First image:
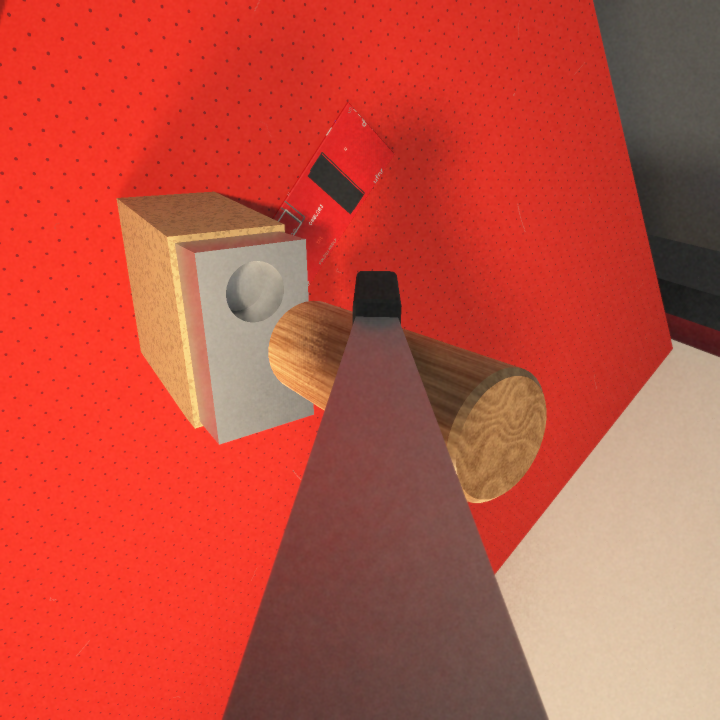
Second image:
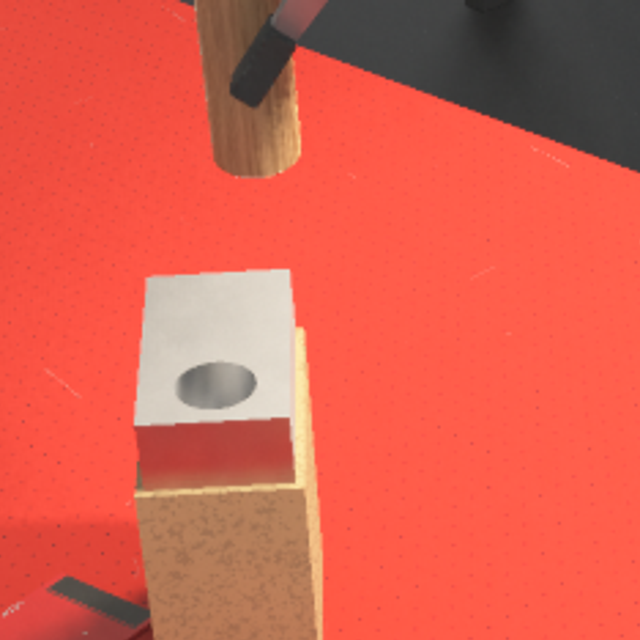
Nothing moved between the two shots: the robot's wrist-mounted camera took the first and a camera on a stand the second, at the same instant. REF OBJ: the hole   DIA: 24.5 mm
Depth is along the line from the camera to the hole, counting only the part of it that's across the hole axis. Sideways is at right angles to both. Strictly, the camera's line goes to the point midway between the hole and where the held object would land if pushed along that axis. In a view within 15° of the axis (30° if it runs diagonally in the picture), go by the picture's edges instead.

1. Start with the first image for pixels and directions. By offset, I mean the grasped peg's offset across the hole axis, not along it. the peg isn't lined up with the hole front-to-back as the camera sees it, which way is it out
forward, toward the camera
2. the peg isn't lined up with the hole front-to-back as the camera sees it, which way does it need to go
back, away from the camera
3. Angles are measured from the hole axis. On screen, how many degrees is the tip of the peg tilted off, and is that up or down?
3°, down
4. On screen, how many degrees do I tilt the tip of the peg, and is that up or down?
3°, up
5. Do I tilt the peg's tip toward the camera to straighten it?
Yes.
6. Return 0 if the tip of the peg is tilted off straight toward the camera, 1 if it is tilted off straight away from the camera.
1
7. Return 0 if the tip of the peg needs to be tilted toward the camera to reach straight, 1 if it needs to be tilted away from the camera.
0
